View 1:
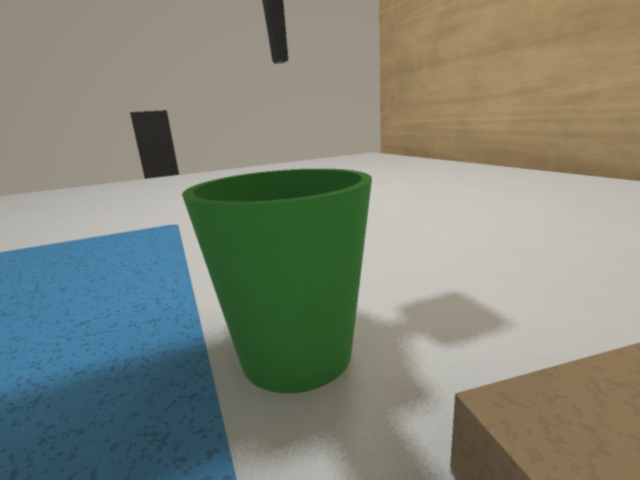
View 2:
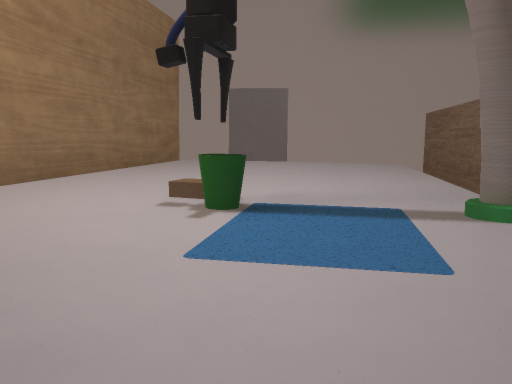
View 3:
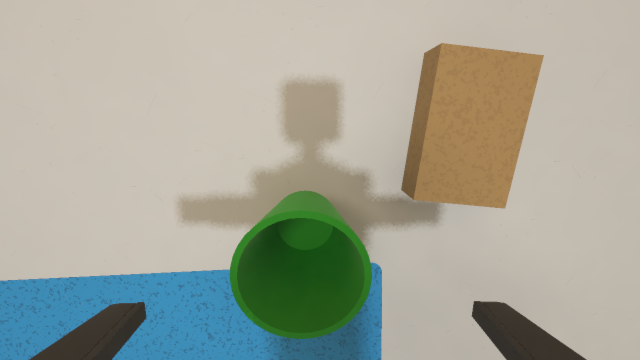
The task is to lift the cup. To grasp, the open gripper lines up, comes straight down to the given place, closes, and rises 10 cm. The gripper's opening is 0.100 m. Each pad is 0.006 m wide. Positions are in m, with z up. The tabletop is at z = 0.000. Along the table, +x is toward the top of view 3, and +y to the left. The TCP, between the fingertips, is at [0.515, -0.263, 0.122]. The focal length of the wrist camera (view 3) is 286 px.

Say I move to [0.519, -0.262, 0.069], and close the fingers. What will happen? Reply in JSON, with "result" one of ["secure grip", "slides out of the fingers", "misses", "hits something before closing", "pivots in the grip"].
{"result": "slides out of the fingers"}

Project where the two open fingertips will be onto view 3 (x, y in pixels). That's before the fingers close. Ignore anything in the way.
[204, 229] and [410, 229]
